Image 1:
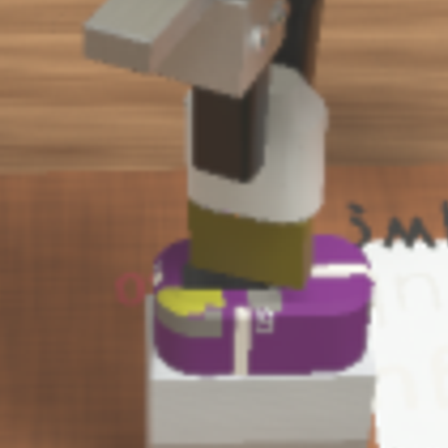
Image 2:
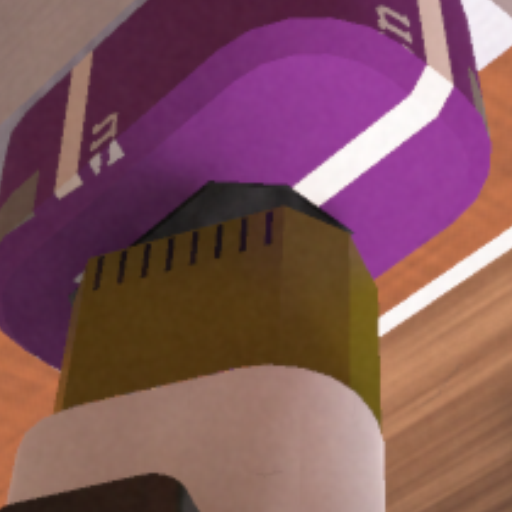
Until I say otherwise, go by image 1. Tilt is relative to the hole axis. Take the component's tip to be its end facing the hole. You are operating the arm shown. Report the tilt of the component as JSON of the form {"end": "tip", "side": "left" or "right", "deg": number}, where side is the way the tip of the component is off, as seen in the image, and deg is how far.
{"end": "tip", "side": "right", "deg": 3}
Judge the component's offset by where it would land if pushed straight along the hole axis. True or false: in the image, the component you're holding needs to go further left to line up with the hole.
True
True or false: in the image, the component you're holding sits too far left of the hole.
False
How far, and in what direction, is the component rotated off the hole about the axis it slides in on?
24 degrees clockwise
